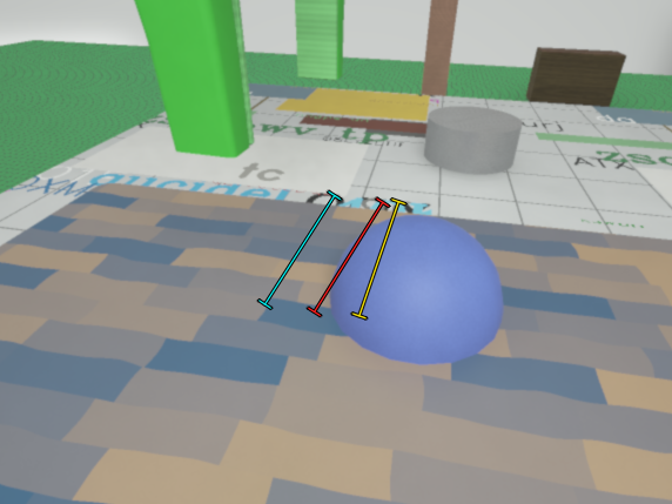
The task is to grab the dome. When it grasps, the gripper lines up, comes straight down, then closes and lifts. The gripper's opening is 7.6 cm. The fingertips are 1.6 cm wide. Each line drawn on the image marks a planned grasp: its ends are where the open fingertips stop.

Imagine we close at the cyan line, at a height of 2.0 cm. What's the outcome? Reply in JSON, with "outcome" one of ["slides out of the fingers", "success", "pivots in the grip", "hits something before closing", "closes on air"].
{"outcome": "closes on air"}
